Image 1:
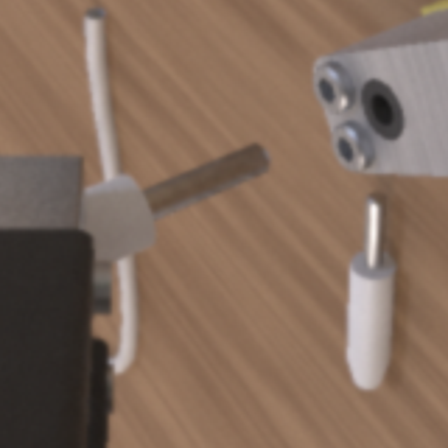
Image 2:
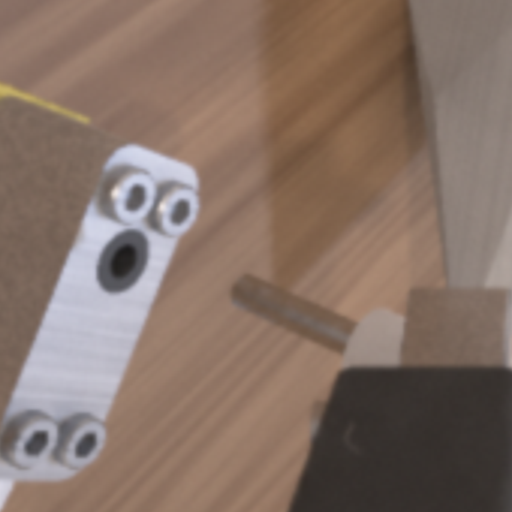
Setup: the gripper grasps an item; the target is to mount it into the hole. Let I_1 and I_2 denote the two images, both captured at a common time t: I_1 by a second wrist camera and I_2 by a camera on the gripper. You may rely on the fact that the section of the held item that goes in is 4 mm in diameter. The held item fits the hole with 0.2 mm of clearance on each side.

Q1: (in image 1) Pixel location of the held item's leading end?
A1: (263, 156)

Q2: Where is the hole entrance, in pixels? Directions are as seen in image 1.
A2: (382, 109)

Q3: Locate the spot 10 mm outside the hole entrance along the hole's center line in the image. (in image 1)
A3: (317, 138)

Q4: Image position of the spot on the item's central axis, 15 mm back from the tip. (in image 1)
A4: (158, 201)

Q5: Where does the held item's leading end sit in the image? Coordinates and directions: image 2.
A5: (238, 288)

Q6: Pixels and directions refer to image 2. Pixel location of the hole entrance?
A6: (123, 261)

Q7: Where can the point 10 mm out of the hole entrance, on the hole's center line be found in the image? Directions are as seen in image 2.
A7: (187, 291)

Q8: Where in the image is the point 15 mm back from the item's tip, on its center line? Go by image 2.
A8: (345, 337)

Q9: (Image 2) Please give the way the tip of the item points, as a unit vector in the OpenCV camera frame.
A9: [-0.87, -0.36, 0.34]

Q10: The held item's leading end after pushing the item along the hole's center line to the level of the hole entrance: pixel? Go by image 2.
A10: (132, 239)

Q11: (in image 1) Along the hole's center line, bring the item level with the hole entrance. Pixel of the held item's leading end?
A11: (369, 110)

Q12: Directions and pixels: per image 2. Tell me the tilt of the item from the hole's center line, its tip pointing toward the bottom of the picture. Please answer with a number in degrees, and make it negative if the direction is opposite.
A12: 0.2
